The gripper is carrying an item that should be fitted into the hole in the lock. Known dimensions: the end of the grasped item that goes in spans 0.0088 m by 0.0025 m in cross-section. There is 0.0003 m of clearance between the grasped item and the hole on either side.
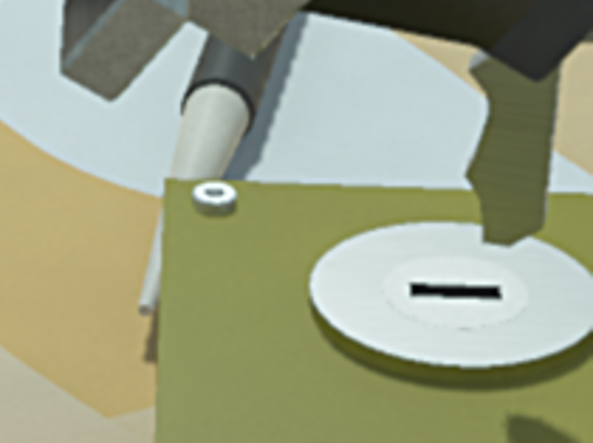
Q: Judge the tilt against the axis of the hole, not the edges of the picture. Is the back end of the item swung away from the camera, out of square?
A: No

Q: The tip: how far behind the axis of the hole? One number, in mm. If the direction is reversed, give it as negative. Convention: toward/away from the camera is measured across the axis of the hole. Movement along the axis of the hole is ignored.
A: -10

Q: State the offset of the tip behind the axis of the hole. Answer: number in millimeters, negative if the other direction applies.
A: -10

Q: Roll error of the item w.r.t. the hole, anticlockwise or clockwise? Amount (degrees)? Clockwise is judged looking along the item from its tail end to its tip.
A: clockwise, 12.2°

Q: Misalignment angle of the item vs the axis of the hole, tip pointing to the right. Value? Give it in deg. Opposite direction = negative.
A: -0.7

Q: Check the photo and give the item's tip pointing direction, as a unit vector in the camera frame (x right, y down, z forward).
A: [0.05, 0.78, 0.63]

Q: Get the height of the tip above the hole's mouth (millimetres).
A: 12 mm

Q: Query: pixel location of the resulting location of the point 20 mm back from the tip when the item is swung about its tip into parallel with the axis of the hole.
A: (512, 56)

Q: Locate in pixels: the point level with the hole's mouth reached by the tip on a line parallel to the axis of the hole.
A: (489, 343)
